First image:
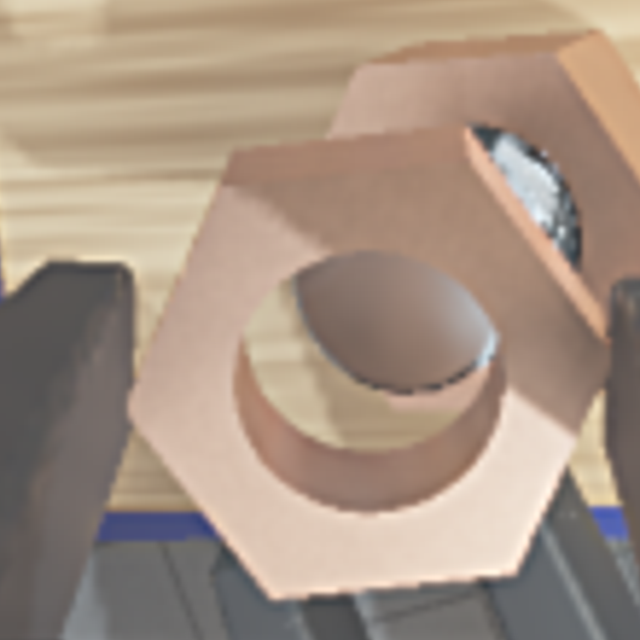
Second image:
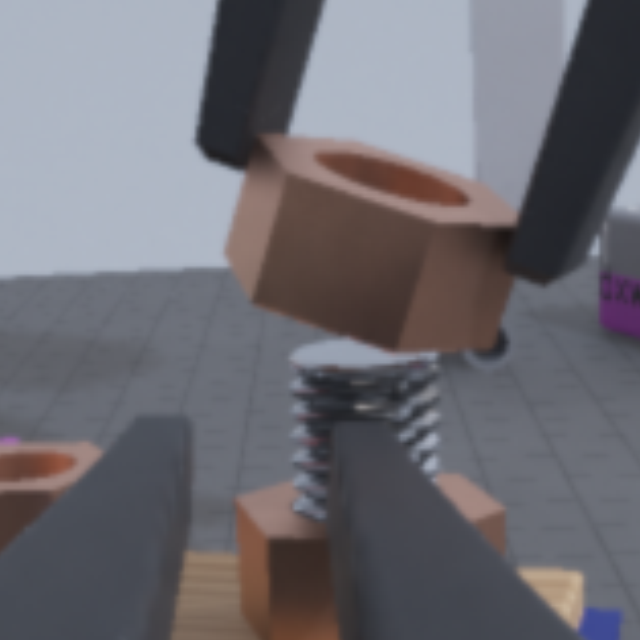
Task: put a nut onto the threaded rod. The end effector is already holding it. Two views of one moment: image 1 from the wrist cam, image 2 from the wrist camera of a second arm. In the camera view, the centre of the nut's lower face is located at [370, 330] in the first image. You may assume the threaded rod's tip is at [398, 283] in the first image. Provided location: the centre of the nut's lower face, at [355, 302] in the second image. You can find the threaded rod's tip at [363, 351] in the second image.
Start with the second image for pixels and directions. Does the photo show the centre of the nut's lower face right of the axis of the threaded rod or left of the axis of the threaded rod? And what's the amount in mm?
left, 0.7 mm
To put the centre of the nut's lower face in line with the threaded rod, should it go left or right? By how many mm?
right, 0.7 mm
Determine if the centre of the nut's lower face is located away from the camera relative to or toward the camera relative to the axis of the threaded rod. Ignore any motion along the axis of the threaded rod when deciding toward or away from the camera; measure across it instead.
toward
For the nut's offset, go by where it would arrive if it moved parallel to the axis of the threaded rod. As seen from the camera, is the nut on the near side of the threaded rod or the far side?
near
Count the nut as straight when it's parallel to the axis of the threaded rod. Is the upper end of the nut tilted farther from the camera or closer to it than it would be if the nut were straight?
closer
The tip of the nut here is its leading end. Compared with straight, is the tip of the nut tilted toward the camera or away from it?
The tip is tilted 6.9° away from the camera.
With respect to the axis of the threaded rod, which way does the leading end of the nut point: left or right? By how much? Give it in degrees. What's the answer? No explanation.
left, 17.8°
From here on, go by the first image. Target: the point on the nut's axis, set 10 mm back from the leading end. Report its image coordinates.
[369, 369]
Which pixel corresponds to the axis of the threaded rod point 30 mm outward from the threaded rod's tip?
[225, 394]
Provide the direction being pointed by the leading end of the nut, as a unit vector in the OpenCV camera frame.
[-0.01, -0.24, 0.97]
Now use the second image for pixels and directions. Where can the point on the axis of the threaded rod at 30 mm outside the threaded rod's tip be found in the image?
[353, 62]
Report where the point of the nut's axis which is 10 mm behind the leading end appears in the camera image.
[382, 211]
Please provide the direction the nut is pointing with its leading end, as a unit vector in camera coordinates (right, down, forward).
[-0.26, 0.89, 0.37]
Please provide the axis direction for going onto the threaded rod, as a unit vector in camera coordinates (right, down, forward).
[0.04, 0.96, 0.26]
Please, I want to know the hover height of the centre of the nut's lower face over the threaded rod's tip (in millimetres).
5.5 mm
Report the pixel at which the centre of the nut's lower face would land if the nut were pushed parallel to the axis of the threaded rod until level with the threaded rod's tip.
[356, 355]
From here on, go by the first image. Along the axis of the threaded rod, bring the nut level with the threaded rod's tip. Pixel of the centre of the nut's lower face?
[398, 311]
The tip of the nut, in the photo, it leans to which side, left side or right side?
left
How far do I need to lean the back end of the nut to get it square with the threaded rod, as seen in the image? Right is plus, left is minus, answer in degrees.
-19.0°
